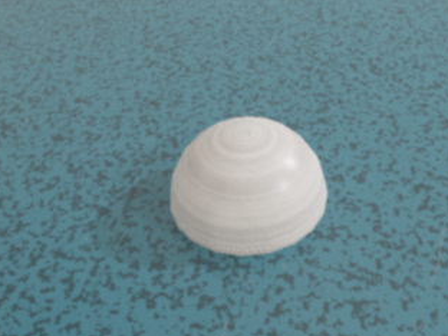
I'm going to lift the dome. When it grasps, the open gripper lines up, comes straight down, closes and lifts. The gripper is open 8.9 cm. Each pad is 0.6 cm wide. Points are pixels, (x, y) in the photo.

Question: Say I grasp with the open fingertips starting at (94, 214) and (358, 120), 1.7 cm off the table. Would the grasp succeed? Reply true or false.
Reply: false
